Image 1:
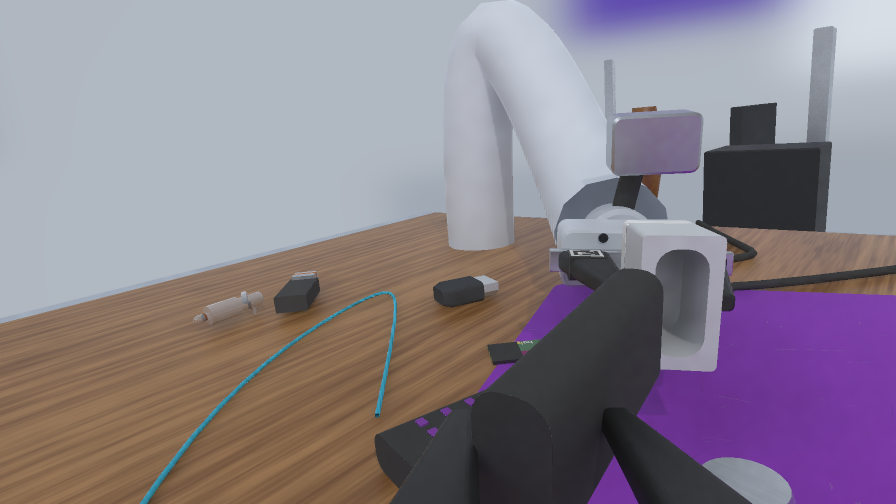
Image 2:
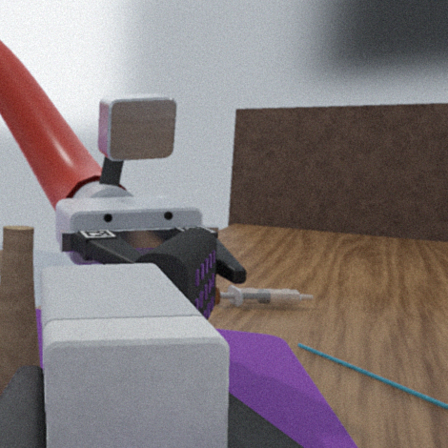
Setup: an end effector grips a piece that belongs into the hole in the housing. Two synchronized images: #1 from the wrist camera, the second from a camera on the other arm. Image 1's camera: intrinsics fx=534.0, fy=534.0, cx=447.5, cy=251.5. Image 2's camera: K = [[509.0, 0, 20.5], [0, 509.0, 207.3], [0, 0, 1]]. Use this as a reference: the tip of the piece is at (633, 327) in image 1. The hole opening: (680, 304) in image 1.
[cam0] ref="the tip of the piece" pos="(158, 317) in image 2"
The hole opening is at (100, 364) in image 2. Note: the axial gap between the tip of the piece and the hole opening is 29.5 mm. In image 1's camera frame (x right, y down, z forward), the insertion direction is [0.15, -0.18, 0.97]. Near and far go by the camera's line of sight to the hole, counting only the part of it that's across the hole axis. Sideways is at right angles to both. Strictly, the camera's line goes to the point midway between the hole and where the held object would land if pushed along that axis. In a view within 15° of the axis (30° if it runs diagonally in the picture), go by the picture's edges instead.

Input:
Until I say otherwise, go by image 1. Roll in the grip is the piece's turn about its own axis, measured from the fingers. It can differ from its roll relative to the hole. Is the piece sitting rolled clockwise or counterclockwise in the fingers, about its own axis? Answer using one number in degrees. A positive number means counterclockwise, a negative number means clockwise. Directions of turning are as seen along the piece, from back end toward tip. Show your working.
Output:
Across its tip, its midline runs from (607, 323) to (661, 332)
Square in the fingers, that would run from (607, 322) to (661, 333)
So it's rolled about 2° counterclockwise
So: 2

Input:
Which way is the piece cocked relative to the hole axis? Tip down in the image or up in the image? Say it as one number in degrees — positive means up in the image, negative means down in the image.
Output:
6

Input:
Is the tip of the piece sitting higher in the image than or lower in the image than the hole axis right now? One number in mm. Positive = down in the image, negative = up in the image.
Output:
0.0

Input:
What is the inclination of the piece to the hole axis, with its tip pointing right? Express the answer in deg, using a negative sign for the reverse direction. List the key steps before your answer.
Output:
Tip at (633, 327)
50 mm back along its center line: (574, 404)
If it were straight, that would be at (675, 400)
The difference has a component of 96.4 px left
At about 4.57 px/mm, that's 96.4 / 4.57 = 21.1 mm
Its back end leans asin(21.1 / 50) = 25° that way, so its tip points right
So: 25

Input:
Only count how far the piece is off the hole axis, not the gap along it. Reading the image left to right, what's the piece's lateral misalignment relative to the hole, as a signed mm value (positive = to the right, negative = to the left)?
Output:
-21.1 mm

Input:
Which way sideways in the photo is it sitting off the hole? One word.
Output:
left

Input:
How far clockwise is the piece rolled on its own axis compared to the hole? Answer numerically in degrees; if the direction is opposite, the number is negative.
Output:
-1
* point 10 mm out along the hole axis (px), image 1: (688, 312)
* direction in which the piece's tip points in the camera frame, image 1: [0.56, -0.25, 0.79]
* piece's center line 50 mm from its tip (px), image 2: (184, 285)
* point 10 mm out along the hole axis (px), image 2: (95, 347)
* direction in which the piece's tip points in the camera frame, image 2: [-0.45, 0.05, -0.89]
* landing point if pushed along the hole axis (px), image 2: (188, 361)
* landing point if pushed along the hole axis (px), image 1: (618, 301)
